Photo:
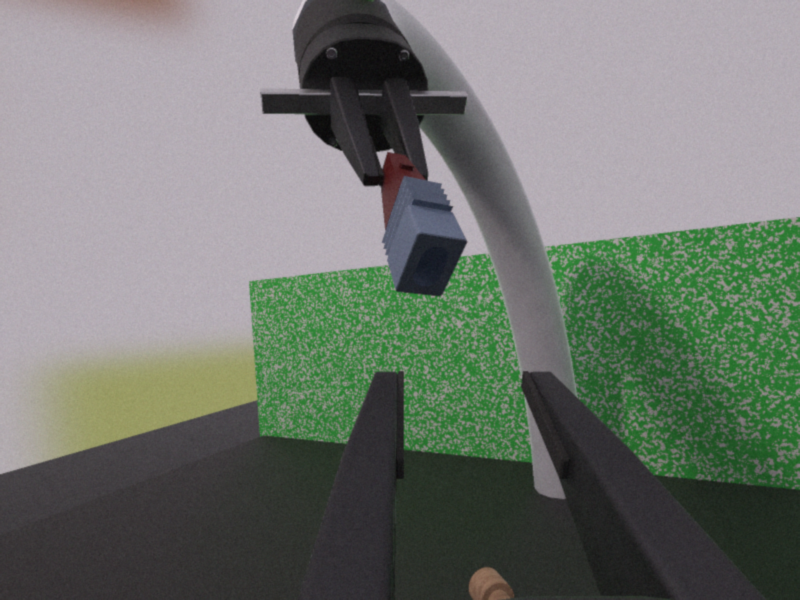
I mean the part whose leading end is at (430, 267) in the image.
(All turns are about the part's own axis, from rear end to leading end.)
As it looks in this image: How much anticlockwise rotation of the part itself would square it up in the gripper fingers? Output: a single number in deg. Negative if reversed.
13.1

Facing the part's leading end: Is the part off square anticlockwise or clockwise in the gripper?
Clockwise

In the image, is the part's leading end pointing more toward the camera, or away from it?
Toward
